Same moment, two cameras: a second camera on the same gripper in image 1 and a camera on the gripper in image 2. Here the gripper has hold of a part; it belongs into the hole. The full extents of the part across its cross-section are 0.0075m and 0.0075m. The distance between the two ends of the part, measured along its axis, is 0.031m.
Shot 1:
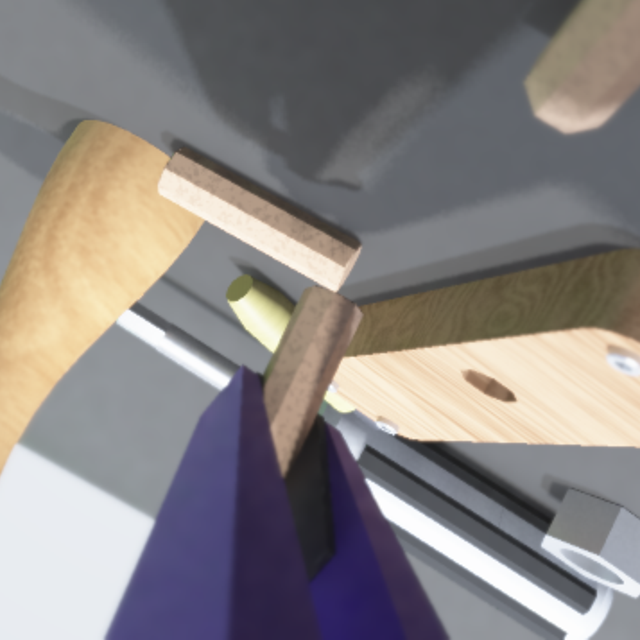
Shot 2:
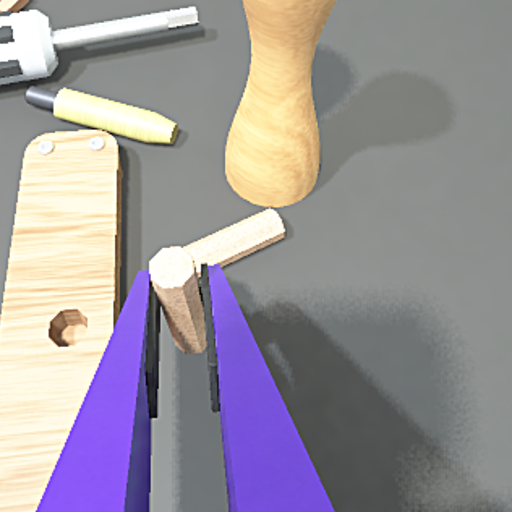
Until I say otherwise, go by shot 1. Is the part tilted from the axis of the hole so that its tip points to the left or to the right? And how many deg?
Left, 4.8 deg

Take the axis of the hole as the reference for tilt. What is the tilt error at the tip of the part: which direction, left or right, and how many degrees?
Left, 4.8°

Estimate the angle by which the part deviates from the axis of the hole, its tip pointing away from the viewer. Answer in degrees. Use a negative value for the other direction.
-1.9

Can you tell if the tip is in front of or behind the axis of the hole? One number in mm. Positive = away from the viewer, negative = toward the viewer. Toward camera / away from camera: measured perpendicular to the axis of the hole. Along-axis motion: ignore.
-15.1

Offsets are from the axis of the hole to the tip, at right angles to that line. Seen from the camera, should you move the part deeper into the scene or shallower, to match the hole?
Deeper
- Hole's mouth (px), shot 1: (488,386)
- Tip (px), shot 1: (334,299)
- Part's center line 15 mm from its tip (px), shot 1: (283,406)
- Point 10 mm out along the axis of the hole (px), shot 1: (455,449)
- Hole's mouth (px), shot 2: (68,327)
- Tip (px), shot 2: (193,335)
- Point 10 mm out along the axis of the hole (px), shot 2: (59,307)
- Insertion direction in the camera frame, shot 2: [-0.01, 0.68, 0.73]
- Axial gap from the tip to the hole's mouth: 4.6 mm
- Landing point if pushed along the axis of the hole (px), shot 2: (193,344)
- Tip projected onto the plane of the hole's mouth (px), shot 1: (352,270)

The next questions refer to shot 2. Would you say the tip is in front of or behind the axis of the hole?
In front

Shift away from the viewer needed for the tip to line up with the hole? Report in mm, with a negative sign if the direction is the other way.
12.4

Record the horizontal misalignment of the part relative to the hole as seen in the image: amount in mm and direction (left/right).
24.4 mm right

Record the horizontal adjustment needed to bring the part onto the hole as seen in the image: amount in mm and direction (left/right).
24.4 mm left
